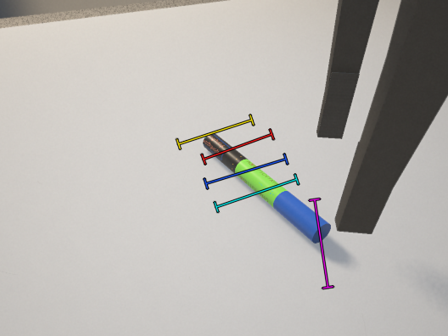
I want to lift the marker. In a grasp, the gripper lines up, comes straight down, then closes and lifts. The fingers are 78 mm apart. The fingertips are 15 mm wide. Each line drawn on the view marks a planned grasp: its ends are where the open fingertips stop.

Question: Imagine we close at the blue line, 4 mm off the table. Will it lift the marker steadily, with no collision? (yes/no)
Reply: yes
